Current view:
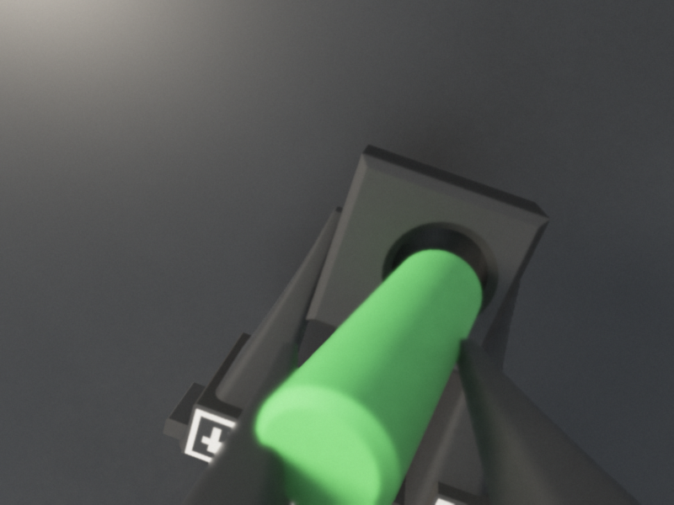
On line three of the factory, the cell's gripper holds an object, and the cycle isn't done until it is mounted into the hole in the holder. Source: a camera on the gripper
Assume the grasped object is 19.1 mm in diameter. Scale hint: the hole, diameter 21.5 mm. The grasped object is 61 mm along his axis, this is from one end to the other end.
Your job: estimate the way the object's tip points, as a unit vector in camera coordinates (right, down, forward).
[0.41, -0.29, 0.87]
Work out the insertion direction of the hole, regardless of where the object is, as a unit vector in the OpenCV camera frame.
[0.15, -0.32, 0.93]
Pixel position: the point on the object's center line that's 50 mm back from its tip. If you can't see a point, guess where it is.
(353, 413)
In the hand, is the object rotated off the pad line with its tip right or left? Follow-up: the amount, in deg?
right, 24°
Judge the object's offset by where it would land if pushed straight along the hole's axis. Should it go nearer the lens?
Yes
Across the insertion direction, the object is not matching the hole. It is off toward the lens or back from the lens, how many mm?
Back from the lens, 2 mm.
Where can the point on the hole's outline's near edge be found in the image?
(434, 231)
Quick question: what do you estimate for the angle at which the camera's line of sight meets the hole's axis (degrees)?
21°
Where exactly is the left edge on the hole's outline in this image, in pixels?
(391, 281)
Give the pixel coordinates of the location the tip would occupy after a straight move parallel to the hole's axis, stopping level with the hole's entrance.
(438, 285)
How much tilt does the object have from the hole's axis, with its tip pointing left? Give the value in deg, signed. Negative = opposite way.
-15
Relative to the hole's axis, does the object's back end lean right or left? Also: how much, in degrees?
left, 15°
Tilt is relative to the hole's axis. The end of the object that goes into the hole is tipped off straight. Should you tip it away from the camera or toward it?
toward
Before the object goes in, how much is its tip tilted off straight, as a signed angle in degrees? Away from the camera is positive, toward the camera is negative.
+3°
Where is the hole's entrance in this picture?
(439, 277)
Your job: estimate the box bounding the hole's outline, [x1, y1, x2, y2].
[390, 230, 489, 320]
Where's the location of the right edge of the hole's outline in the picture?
(489, 273)
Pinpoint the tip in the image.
(438, 289)
